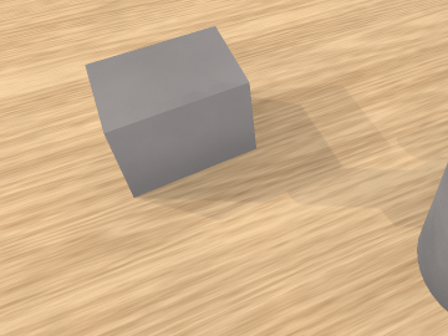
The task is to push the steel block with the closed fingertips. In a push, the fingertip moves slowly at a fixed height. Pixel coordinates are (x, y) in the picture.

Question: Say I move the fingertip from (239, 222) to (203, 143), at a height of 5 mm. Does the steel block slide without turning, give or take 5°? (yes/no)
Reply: no
